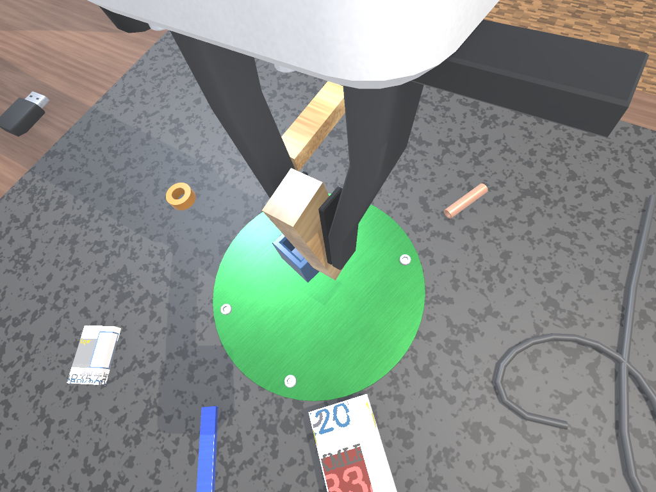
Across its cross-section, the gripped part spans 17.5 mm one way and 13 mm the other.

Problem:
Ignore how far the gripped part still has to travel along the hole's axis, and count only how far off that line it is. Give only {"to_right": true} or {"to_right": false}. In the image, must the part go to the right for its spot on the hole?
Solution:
{"to_right": false}
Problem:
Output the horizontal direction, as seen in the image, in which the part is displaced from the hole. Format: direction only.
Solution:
right
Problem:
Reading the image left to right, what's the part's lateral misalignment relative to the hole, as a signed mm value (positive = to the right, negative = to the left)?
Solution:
+10.0 mm
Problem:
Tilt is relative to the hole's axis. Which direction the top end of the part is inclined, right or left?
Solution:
It is inclined to the left.
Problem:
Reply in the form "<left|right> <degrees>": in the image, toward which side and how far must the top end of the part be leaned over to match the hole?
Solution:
right 7
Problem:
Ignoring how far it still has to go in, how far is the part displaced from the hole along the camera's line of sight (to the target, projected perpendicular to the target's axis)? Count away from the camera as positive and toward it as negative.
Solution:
-17.5 mm
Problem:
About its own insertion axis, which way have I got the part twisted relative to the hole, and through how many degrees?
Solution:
Counterclockwise, through 12 degrees.
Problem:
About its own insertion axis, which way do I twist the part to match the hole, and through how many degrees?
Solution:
Clockwise, through 12 degrees.
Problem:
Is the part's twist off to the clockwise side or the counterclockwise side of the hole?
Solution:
counterclockwise
